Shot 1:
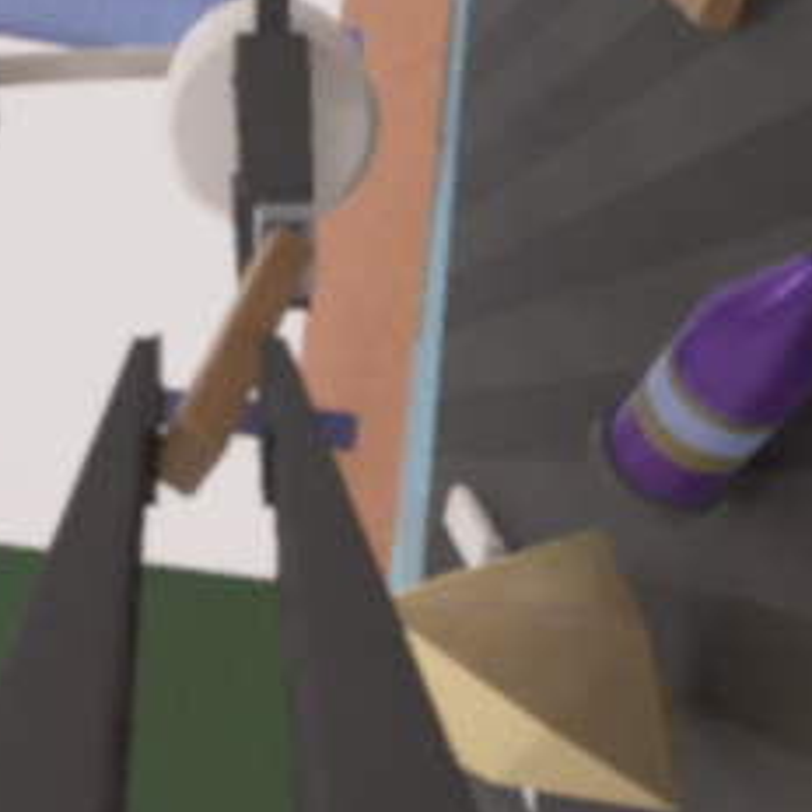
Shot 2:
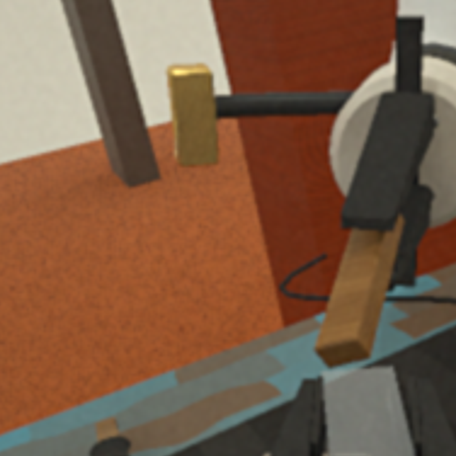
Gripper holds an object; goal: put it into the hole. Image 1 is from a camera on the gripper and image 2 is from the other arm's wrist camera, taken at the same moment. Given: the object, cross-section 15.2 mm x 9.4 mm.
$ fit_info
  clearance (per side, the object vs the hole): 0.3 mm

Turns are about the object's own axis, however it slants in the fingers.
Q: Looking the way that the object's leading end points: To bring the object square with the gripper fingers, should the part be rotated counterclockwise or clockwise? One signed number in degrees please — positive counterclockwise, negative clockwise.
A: 27
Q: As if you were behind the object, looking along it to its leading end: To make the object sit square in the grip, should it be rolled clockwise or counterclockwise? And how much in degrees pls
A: Counterclockwise, 27°
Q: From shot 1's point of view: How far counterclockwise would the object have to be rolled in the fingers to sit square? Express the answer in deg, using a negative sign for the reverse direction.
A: 27
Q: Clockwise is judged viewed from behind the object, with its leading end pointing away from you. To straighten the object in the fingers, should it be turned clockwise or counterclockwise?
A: Counterclockwise
